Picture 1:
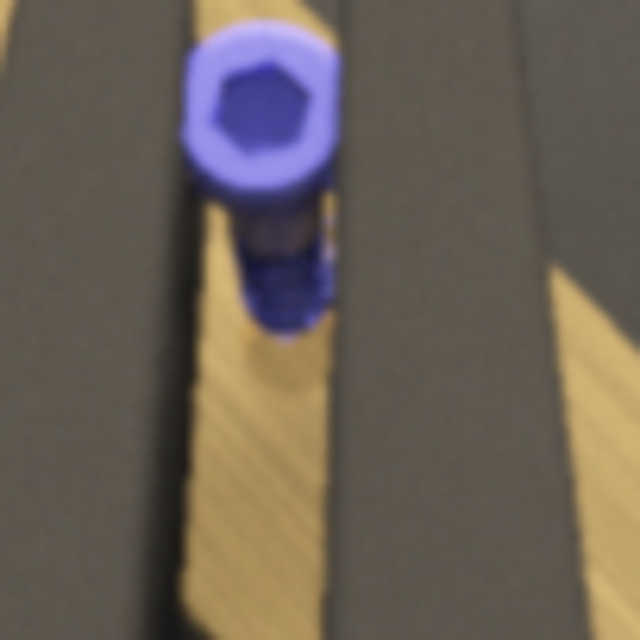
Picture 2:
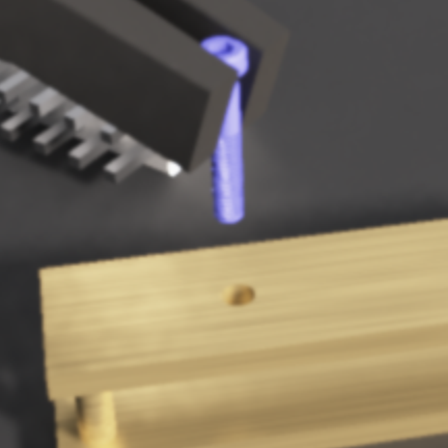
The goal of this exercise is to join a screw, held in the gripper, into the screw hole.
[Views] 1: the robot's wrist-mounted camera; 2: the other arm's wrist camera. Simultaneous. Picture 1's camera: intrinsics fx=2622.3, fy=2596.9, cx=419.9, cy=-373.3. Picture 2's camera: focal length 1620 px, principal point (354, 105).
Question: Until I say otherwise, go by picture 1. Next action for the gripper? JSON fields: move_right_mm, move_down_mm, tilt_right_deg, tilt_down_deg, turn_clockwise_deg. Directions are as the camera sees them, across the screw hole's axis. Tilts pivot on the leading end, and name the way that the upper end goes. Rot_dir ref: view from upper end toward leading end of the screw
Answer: {"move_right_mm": -0.3, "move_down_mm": -0.7, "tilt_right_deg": 0, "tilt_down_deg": 1, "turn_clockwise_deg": 0}
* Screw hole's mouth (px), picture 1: (291, 343)
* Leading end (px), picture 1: (286, 292)
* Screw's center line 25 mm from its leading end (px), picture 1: (262, 117)
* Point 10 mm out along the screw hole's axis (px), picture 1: (283, 296)
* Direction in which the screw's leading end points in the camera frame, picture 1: [-0.01, 0.47, 0.89]
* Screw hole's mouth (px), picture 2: (238, 295)
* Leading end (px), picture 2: (228, 214)
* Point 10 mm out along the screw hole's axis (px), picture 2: (235, 237)
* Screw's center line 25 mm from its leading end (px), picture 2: (221, 55)
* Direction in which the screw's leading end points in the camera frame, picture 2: [-0.01, 0.84, 0.55]
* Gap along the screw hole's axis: 13.9 mm
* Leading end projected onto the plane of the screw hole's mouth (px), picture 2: (232, 294)
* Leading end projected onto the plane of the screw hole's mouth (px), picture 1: (296, 358)
